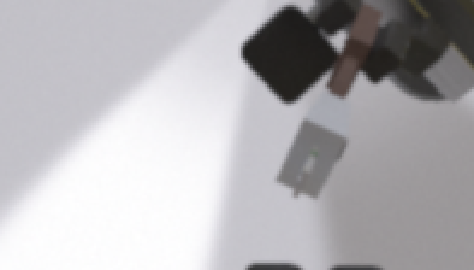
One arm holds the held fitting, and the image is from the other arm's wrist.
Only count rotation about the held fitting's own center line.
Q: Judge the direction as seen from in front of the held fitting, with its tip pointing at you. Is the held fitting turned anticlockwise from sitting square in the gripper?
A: yes
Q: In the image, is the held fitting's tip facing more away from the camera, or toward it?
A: toward
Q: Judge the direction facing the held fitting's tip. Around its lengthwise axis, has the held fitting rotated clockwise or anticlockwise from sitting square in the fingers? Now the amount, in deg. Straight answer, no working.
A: anticlockwise, 23 degrees
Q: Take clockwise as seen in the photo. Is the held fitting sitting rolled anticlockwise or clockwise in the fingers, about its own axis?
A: anticlockwise
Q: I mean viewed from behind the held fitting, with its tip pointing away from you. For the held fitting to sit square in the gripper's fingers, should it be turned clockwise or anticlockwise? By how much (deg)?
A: anticlockwise, 23 degrees
